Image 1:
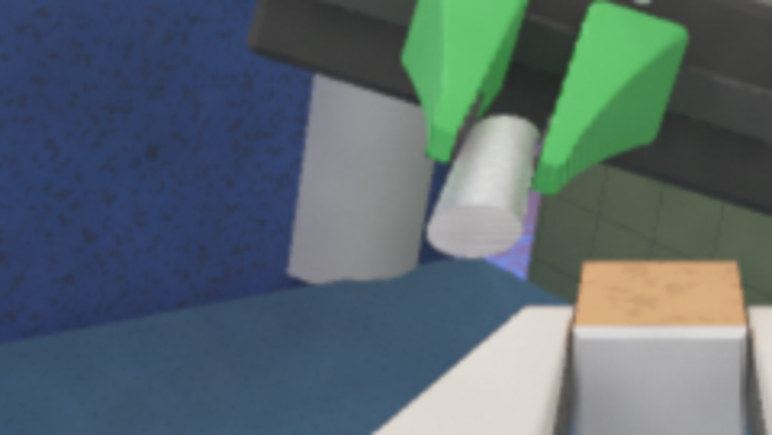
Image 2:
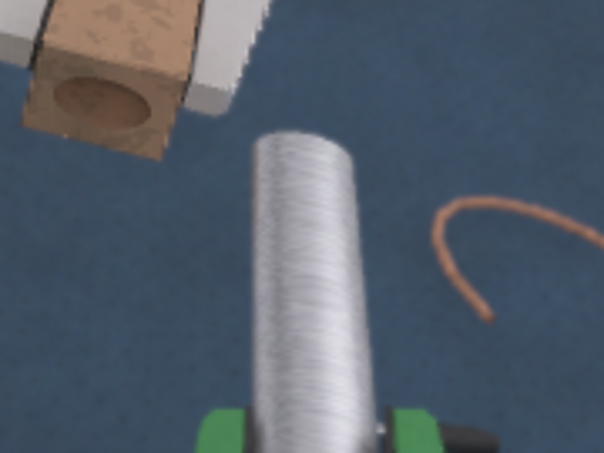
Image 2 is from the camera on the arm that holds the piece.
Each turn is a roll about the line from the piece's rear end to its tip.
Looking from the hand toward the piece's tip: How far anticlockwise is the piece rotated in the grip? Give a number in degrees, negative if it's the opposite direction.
-20
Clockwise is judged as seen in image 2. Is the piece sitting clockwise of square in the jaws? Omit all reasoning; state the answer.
Yes
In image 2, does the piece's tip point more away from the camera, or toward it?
Away
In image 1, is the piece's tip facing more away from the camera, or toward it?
Toward
